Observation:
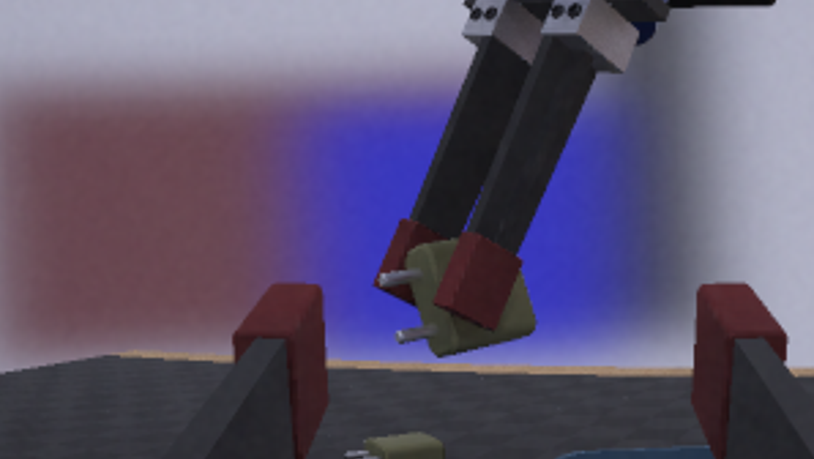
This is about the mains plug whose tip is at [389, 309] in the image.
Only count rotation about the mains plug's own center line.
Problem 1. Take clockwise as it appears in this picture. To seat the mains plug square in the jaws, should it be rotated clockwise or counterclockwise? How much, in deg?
25° clockwise
